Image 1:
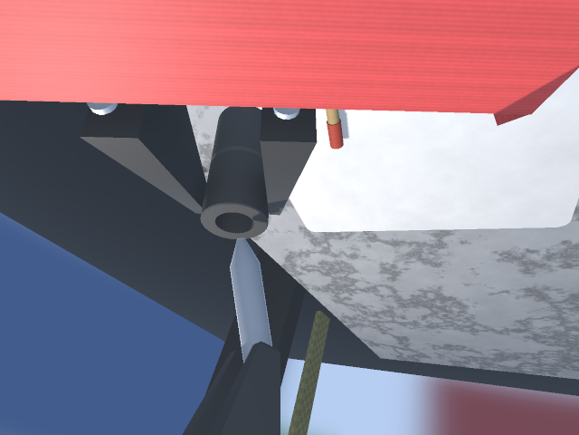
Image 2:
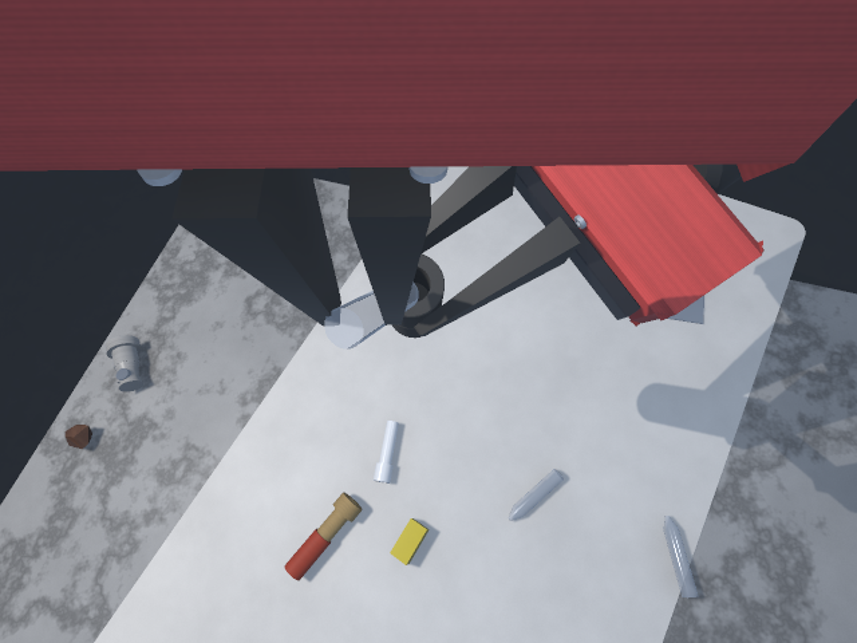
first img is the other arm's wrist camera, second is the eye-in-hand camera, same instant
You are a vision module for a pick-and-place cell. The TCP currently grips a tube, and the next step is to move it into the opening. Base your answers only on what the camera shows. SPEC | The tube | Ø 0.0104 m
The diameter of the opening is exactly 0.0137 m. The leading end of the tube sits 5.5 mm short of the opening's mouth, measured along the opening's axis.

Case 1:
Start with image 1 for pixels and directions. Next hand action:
Tilt the tube's rear end 14.0° left and 27.5° closer to the camera, pivoting on its tip. Shift the tube 3 mm left. Then guide it straight in.
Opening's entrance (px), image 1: (234,223)
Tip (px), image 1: (240,238)
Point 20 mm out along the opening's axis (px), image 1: (228,275)
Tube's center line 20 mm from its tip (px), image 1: (249,295)
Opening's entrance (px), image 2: (411,284)
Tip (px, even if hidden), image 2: (412,287)
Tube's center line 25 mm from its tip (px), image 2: (385,303)
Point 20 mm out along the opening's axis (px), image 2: (409,268)
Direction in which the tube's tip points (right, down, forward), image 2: [0.29, -0.25, 0.92]
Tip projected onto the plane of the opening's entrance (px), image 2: (413,291)
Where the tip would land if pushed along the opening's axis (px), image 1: (242,225)

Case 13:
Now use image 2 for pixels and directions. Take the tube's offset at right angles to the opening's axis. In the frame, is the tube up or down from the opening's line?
It's down from the line in the frame.
